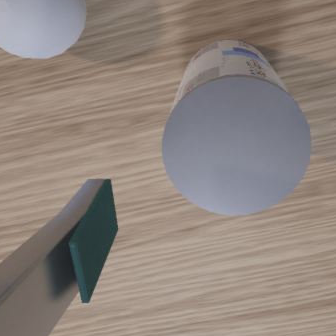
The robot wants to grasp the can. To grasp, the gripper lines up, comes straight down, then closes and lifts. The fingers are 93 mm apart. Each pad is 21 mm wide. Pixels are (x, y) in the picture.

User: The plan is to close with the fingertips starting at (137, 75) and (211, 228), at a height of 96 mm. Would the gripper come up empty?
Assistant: Yes.
